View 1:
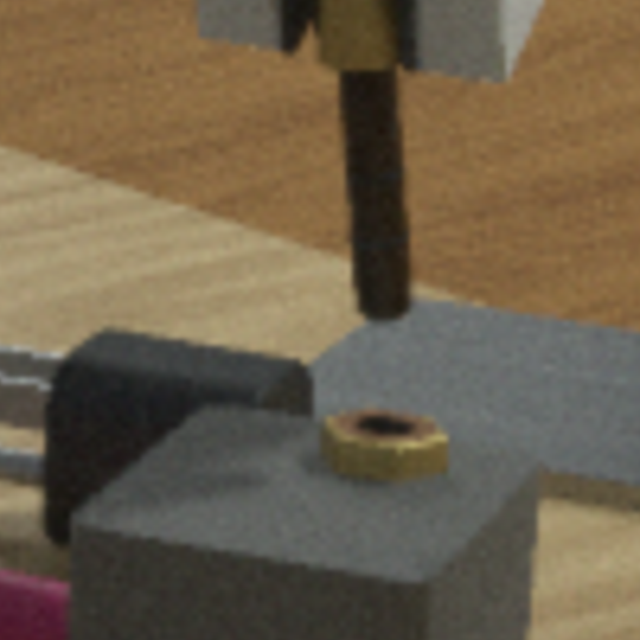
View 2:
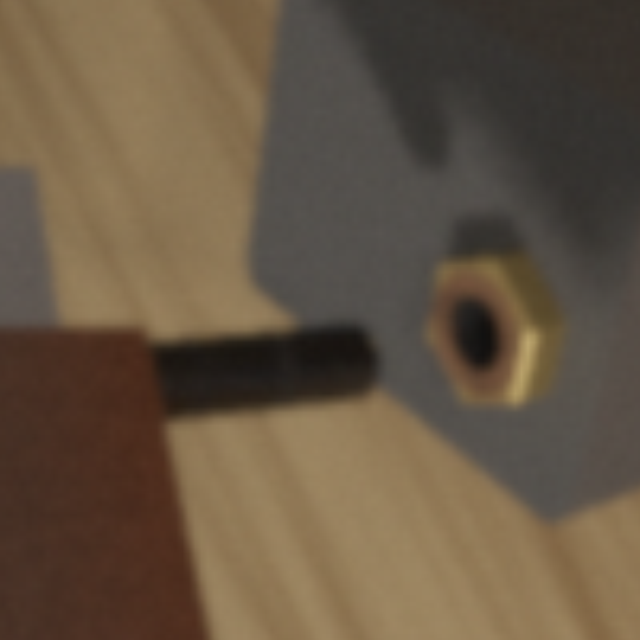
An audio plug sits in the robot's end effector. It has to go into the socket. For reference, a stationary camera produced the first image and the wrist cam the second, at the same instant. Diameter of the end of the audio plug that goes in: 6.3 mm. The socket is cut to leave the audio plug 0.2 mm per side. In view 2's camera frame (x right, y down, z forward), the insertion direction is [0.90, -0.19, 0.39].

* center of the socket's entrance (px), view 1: [385, 426]
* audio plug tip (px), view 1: [385, 315]
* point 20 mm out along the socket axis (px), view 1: [397, 251]
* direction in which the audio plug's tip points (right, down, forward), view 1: [0.14, 0.94, 0.32]
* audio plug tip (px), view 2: [366, 360]
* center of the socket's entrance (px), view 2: [475, 333]
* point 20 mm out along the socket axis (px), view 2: [290, 390]
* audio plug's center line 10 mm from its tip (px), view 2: [261, 371]
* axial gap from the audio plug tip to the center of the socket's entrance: 12.5 mm
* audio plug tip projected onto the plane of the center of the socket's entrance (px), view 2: [479, 325]
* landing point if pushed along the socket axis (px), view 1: [377, 424]
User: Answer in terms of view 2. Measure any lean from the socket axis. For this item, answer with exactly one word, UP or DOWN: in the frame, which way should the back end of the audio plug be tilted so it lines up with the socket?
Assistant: DOWN
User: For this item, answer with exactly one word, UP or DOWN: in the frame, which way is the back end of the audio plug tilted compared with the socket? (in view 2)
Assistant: UP
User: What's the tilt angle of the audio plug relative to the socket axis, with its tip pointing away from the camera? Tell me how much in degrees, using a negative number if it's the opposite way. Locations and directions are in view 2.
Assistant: -2
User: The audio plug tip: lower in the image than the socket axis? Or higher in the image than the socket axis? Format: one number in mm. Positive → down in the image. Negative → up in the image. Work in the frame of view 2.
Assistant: -0.6
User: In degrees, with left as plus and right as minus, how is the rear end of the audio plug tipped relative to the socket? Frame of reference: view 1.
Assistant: +7°
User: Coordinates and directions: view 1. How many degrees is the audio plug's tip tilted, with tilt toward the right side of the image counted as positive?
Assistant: 7°
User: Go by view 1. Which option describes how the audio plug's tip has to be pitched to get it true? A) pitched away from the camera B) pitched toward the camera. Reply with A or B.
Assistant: B
